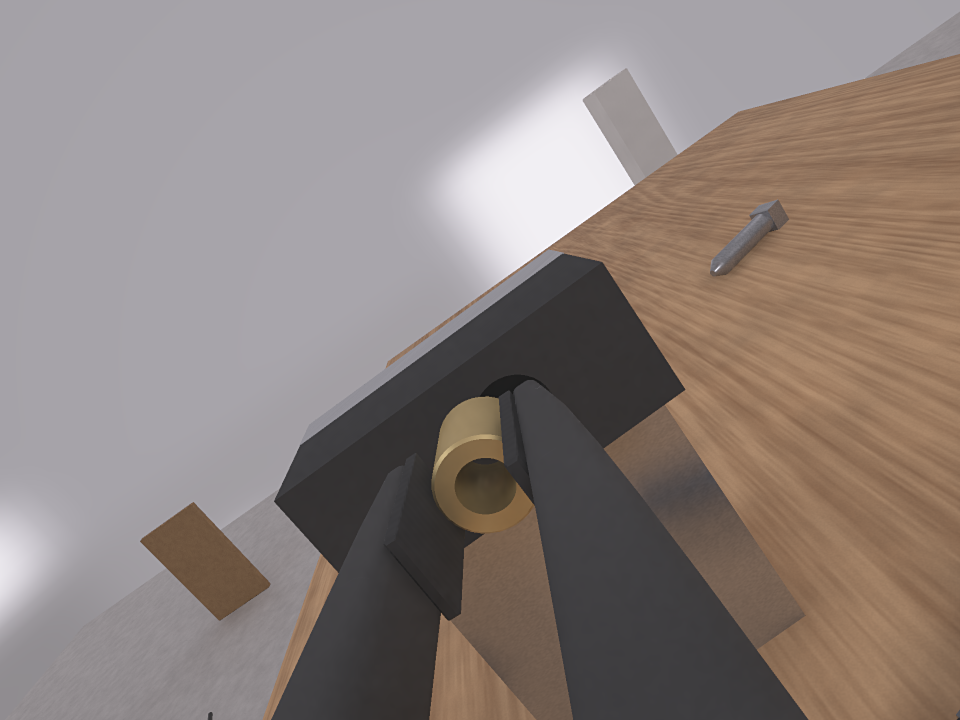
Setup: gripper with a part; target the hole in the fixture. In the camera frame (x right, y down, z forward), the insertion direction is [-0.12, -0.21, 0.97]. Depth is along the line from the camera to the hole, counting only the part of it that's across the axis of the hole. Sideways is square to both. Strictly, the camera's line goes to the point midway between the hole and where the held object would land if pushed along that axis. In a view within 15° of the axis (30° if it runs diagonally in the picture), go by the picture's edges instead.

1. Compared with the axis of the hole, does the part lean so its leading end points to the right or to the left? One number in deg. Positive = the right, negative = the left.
7

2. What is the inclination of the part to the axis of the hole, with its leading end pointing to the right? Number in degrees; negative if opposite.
7

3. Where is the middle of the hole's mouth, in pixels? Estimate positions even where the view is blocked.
(515, 415)

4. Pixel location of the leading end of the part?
(485, 440)

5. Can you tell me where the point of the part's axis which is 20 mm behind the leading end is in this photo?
(485, 485)

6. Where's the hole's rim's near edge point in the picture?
(499, 378)

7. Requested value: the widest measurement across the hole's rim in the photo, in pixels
84 px

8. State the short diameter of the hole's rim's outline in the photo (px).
79 px

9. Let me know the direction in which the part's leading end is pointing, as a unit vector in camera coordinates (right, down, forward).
[0.00, -0.26, 0.97]

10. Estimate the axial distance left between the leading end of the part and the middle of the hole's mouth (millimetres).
14 mm

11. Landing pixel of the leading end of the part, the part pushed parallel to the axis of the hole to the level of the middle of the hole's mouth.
(477, 419)

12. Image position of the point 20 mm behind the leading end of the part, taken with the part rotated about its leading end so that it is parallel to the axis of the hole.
(499, 480)
